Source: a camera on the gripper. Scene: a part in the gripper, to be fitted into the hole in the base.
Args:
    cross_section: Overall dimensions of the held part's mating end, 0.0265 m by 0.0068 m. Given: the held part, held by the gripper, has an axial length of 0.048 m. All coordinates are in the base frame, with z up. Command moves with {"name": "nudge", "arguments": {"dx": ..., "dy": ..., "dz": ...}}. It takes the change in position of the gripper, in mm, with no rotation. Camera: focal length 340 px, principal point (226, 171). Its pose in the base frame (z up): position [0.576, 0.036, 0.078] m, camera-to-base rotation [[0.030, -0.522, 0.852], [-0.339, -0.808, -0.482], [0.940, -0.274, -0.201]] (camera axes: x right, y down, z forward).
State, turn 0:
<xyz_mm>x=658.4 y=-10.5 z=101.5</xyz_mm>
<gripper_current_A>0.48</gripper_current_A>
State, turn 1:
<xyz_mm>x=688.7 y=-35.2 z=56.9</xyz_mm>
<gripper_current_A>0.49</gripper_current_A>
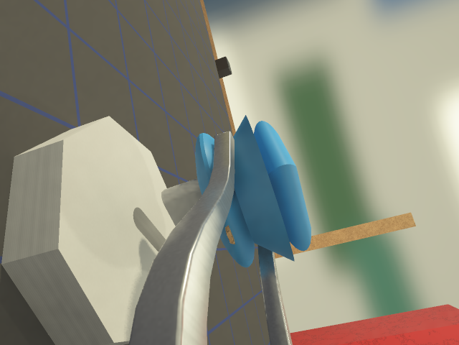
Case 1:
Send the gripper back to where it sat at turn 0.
{"name": "nudge", "arguments": {"dx": -30.3, "dy": 24.7, "dz": 44.6}}
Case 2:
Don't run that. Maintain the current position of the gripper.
{"name": "nudge", "arguments": {"dx": 0.0, "dy": 0.0, "dz": 0.0}}
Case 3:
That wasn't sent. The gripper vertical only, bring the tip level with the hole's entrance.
{"name": "nudge", "arguments": {"dx": 0.0, "dy": 0.0, "dz": -10.3}}
